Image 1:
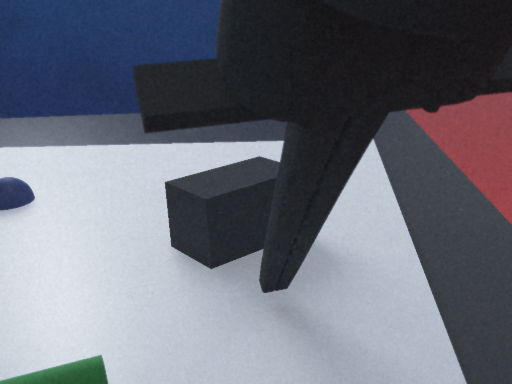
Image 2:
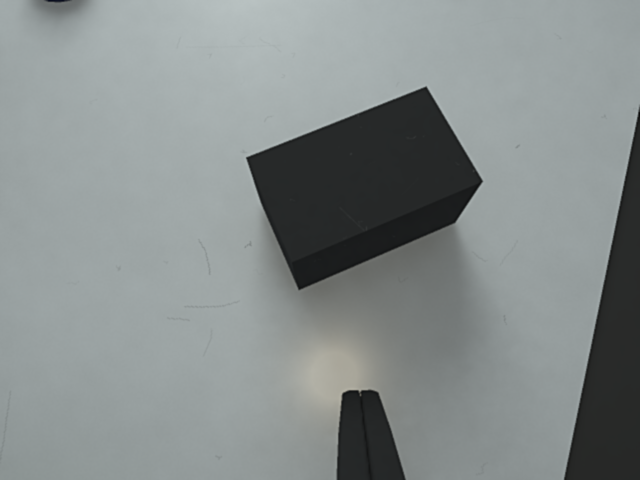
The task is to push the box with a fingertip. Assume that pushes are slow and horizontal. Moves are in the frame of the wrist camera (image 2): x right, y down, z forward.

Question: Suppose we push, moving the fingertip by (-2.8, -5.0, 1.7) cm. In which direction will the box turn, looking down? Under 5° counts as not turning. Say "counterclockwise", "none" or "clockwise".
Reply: clockwise
